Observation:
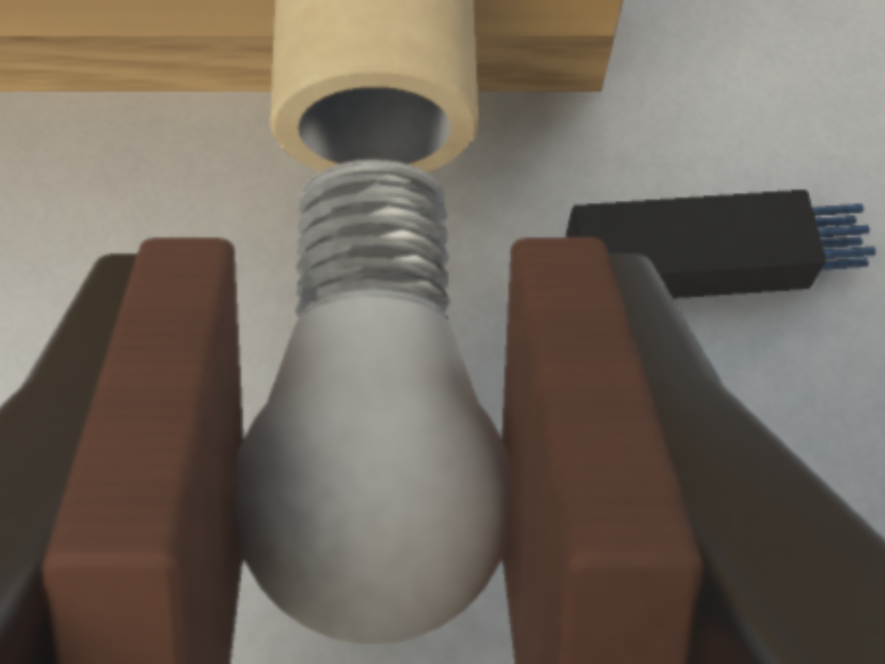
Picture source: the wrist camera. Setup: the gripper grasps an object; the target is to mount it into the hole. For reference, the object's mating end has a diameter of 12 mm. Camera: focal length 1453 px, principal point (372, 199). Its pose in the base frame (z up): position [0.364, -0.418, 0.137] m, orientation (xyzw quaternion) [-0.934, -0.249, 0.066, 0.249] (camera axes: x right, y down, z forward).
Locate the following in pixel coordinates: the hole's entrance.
(374, 129)
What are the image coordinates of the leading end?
(372, 195)
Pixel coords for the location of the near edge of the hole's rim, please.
(374, 86)
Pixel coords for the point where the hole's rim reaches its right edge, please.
(450, 129)
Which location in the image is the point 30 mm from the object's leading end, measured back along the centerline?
(372, 566)
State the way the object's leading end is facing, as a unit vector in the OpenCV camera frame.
[0.00, -0.87, 0.50]
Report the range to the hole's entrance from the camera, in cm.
12.4 cm
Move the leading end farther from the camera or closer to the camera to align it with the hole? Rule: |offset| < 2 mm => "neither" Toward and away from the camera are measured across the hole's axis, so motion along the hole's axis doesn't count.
farther
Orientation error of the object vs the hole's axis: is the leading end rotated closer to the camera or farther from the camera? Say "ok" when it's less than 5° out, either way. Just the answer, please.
ok
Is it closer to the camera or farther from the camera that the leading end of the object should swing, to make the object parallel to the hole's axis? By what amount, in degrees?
0°
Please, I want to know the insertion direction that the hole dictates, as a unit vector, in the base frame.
[-0.50, 0.87, 0.00]
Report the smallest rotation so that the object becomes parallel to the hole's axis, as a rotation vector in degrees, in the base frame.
[0, 0, 0]
